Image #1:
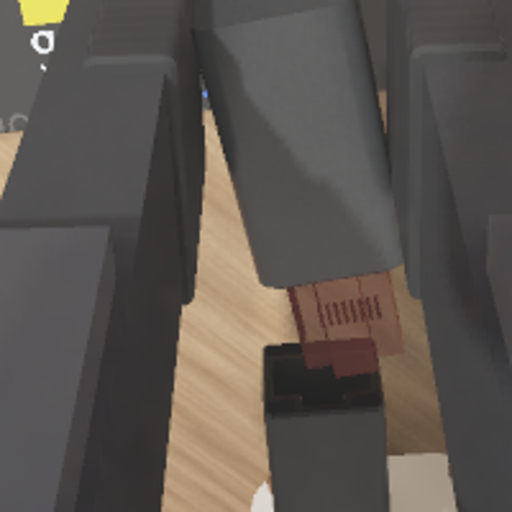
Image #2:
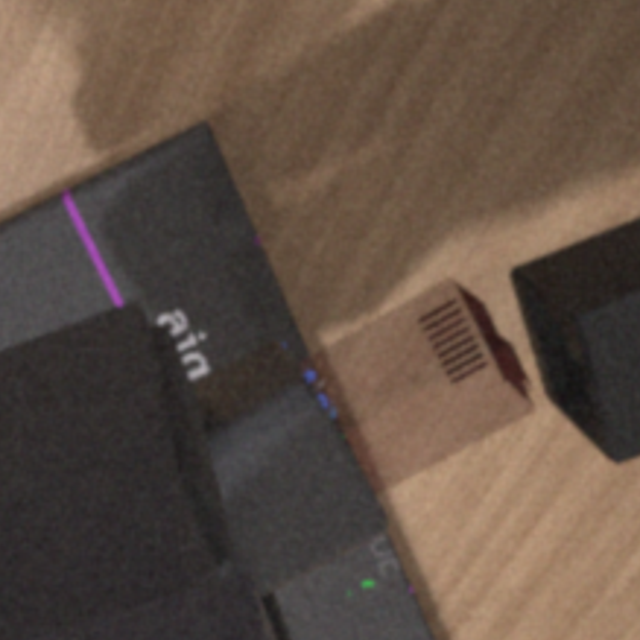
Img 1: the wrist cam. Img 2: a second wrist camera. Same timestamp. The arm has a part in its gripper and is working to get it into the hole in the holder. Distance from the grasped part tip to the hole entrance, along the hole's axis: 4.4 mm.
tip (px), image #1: (354, 343)
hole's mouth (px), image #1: (321, 374)
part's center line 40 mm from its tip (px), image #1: (288, 63)
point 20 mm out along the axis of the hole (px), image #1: (310, 238)
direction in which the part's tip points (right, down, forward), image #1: [0.22, 0.84, 0.50]
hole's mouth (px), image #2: (558, 363)
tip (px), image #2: (493, 342)
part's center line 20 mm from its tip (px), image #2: (283, 457)
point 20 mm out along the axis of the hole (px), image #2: (332, 449)
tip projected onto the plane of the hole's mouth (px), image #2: (546, 321)
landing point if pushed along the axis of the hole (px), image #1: (356, 372)

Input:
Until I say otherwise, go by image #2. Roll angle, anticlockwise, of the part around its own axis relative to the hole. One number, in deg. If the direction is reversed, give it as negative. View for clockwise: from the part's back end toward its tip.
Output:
-1.2

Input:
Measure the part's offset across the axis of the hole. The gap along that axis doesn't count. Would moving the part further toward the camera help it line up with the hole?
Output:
No

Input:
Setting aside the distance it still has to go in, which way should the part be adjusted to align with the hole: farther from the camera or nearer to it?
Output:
Farther

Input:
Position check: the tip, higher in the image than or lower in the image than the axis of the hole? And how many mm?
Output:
higher, 3.7 mm

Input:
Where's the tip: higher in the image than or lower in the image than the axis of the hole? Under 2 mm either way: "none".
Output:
higher

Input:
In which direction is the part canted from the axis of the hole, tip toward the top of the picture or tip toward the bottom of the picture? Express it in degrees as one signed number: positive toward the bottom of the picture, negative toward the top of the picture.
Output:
-8.2

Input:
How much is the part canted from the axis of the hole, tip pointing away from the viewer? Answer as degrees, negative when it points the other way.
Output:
-0.6
